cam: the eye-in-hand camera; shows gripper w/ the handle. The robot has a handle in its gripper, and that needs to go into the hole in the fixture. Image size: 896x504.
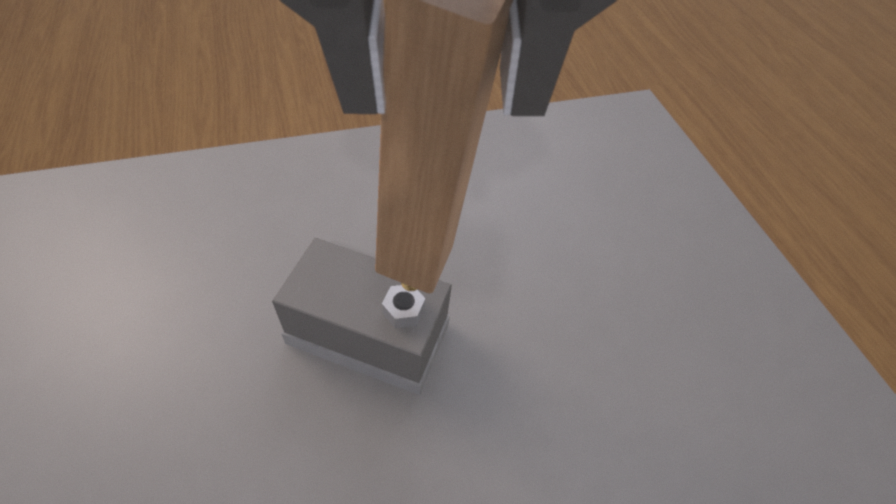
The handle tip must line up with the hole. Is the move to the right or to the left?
left

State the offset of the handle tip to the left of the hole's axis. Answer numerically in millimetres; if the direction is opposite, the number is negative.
-2.8
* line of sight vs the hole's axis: 31°

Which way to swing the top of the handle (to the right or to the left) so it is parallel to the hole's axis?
left
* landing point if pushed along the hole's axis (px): [410, 298]
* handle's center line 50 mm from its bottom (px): [420, 216]
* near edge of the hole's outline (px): [403, 310]

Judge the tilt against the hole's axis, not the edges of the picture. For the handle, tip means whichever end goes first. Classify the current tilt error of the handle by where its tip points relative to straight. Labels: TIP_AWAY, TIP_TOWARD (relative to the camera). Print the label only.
TIP_AWAY

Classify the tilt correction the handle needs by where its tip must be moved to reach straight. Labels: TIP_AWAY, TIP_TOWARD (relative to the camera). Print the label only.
TIP_TOWARD
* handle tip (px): [410, 282]

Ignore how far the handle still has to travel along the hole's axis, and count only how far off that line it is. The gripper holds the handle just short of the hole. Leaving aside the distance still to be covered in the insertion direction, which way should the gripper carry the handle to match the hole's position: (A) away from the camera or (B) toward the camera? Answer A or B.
B
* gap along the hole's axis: 11.5 mm
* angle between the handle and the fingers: 9°
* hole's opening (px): [403, 300]
